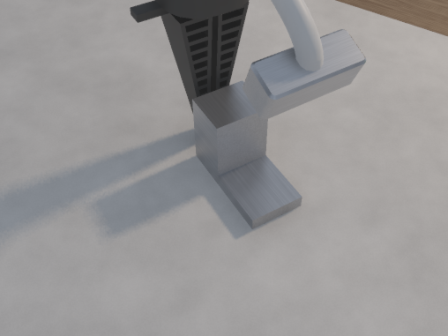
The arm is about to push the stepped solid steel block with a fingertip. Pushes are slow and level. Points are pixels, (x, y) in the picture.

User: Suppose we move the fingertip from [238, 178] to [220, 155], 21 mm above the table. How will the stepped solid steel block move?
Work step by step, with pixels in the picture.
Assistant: In the picture, it goes mostly up.
The center of mass is at [235, 144].
The push's line passes left of the center of mass.
Pushing up, left of the center of mass, turns it clockwise.
Answer: It slides, and turns clockwise by about 5° (seen from above).
